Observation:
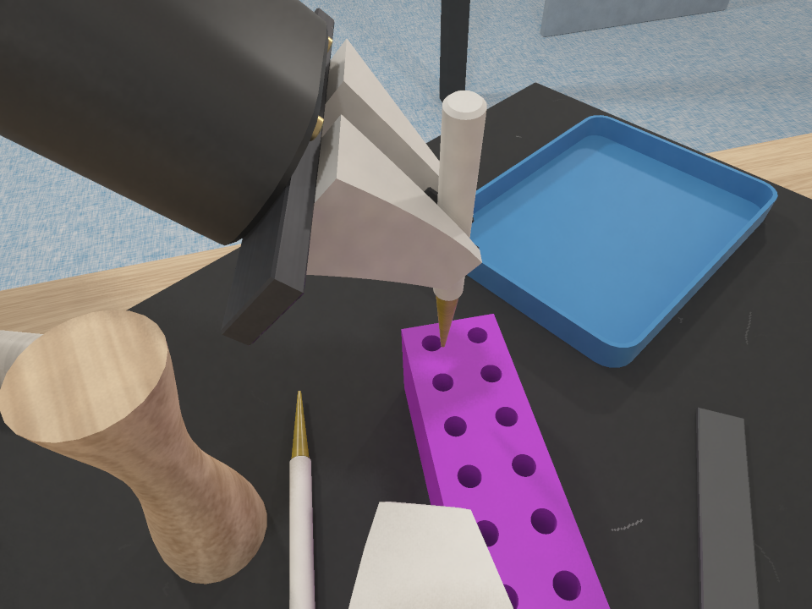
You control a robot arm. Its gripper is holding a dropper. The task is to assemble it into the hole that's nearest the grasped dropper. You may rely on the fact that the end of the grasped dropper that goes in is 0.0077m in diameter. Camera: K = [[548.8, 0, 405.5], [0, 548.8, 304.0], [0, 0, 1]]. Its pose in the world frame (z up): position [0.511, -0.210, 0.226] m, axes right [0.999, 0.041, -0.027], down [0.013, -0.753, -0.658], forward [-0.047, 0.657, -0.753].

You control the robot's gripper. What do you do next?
Tilt the dropper's top 8° further from the camera, pivoting on its leading end. Shift the dropper 0.1 cm to the right and 0.1 cm nearer to the camera. Then push it straight in.

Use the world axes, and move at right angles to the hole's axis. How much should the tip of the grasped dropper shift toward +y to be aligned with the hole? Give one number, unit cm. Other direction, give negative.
-0.1

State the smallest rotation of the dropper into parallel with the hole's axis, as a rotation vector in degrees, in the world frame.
[-8, -1, 0]

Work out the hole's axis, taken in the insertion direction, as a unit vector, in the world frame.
[0.00, 0.00, -1.00]

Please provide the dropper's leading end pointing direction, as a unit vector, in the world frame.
[-0.02, 0.14, -0.99]

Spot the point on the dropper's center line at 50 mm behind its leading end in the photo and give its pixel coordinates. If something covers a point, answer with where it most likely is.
[450, 259]

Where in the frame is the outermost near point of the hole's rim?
[442, 391]

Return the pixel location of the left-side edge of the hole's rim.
[432, 381]

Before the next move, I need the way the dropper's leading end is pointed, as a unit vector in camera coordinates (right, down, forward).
[0.01, 0.55, 0.84]

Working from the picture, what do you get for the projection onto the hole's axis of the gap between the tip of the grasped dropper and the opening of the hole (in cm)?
2.3 cm

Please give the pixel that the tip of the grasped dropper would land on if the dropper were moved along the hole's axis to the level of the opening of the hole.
[441, 380]
